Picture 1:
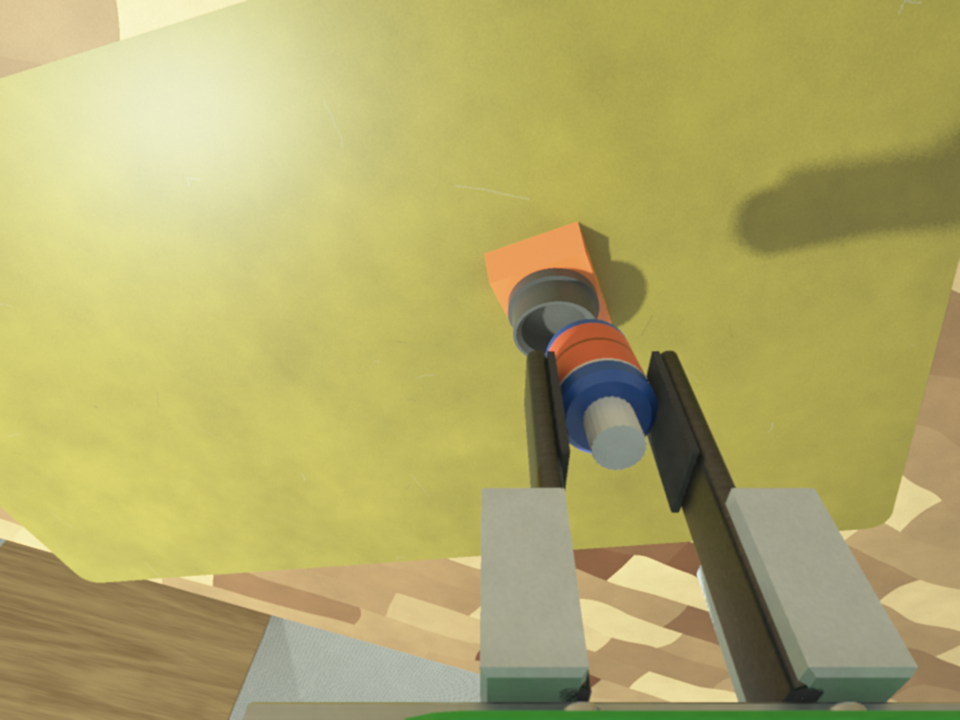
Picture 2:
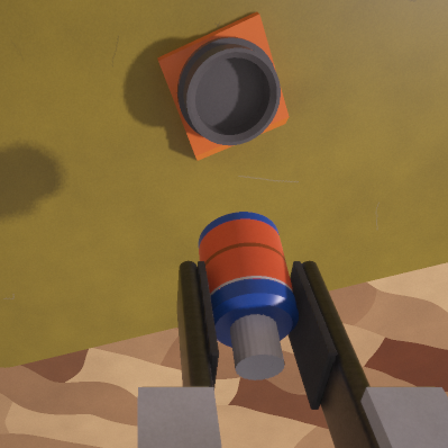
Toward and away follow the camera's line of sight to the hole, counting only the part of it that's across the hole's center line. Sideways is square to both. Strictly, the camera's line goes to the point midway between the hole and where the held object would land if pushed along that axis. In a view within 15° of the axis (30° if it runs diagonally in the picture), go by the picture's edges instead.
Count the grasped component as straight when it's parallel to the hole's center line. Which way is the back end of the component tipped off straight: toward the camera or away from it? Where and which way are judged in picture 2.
The back end is tipped away from the camera.
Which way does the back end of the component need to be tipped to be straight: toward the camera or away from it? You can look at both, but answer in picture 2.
The back end needs to be tipped toward the camera.
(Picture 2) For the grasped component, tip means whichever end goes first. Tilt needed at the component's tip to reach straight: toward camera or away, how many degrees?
Away, 16°
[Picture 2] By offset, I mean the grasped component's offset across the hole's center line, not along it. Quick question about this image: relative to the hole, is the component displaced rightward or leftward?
It's displaced leftward.
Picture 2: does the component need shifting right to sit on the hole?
yes
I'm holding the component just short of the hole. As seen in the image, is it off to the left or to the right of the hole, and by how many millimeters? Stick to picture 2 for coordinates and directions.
To the left, 20.7 mm
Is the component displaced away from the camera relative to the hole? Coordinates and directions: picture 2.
Yes
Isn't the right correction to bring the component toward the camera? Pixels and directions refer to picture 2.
Yes
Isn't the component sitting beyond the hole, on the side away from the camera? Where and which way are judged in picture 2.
Yes
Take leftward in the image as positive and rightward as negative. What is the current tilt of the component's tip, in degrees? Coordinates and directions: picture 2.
-11°
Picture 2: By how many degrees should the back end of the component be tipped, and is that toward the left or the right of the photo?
11°, toward the right.
